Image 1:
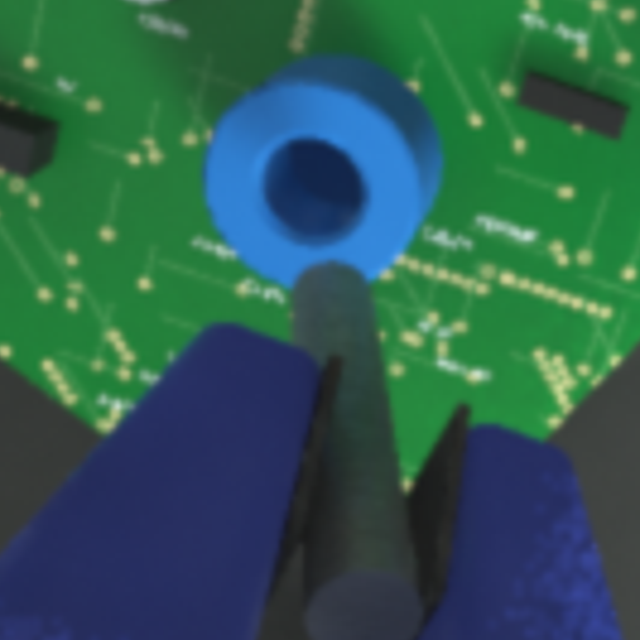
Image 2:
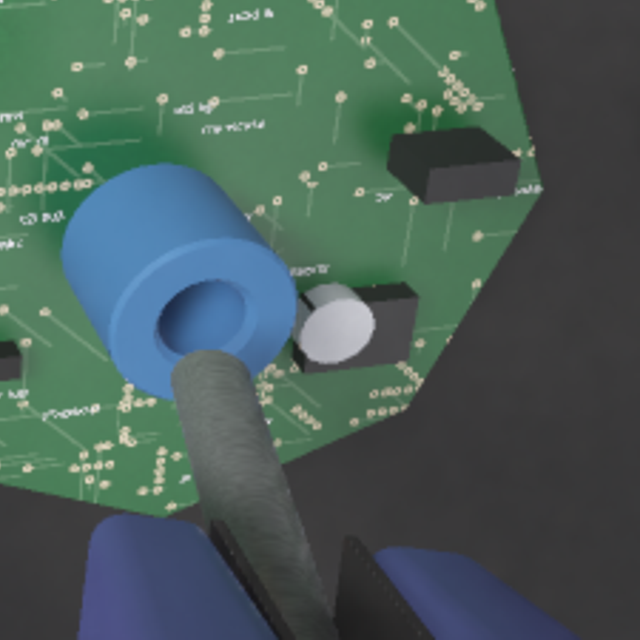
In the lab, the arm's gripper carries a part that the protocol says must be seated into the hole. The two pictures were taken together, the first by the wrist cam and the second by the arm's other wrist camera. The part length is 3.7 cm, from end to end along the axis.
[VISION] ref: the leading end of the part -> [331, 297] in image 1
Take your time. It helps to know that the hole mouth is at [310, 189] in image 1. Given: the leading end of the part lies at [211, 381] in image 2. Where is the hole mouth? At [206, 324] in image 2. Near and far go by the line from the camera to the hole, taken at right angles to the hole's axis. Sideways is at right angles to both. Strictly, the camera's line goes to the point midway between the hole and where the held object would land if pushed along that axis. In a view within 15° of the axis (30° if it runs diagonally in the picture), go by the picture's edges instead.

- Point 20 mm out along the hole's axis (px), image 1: [234, 271]
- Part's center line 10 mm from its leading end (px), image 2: [242, 490]
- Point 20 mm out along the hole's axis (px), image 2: [350, 533]
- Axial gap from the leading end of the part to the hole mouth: 10 mm
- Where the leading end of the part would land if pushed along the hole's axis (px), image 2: [152, 293]
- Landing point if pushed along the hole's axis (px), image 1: [360, 257]
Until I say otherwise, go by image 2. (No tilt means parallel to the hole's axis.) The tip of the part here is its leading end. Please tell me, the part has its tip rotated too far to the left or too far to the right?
Too far to the right.
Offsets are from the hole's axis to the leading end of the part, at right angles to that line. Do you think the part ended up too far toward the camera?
Yes
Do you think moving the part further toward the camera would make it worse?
Yes
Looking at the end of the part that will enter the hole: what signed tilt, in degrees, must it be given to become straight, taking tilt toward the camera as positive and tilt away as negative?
10°
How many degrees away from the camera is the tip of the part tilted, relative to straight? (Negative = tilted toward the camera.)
10°
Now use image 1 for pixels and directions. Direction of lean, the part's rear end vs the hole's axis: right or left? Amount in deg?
15° right
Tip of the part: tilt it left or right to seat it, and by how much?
Right by 15°
